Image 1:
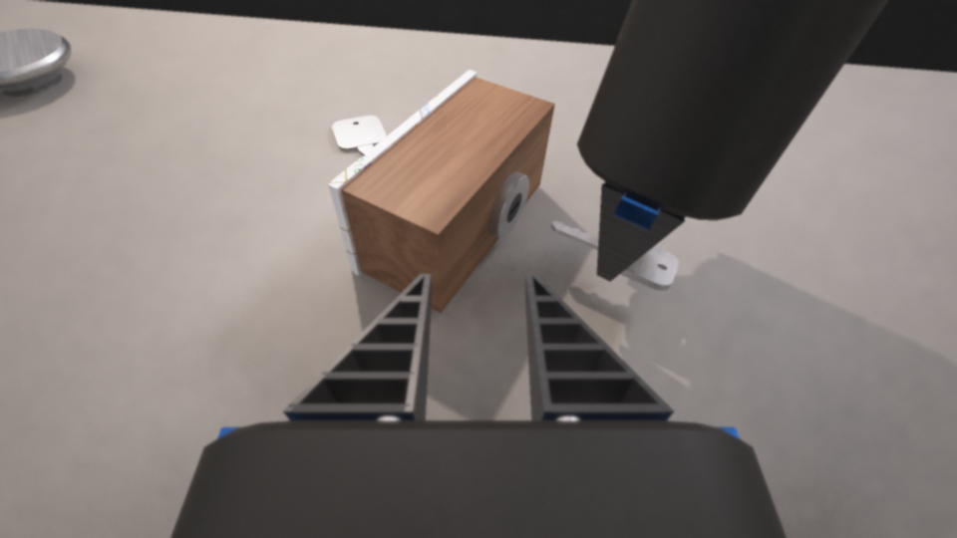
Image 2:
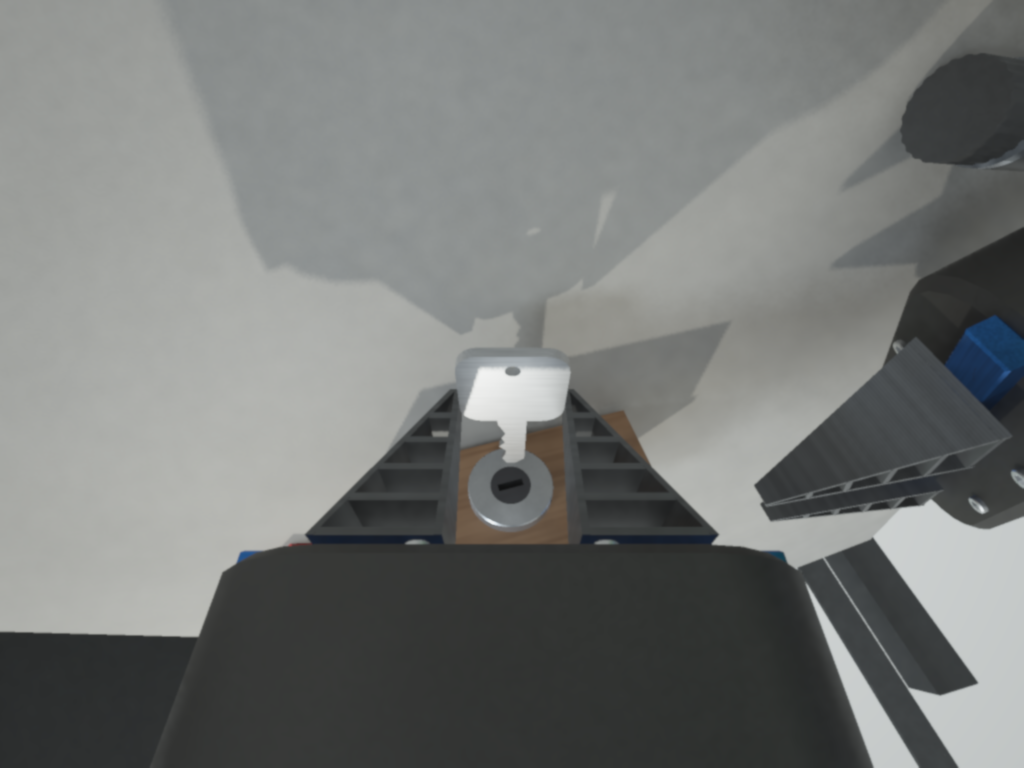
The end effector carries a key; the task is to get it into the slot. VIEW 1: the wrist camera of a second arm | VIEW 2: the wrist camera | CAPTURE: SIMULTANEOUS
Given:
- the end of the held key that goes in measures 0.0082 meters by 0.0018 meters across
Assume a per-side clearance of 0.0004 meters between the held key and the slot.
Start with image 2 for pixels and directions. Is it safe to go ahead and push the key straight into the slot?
Not yet. Turn the key 16° anticlockwise, as seen from its rear end. Then guide it straight in.
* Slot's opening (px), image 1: (514, 207)
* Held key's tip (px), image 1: (552, 223)
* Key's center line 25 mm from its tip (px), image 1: (606, 246)
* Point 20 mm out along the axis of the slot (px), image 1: (555, 225)
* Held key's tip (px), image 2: (510, 460)
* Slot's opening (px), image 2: (510, 484)
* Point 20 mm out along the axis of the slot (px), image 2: (511, 458)
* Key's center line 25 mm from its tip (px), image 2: (511, 418)
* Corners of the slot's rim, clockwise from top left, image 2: (497, 484), (521, 478), (523, 484), (499, 491)
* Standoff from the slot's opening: 1.9 cm
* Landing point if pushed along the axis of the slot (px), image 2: (510, 484)
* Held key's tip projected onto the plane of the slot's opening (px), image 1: (514, 208)
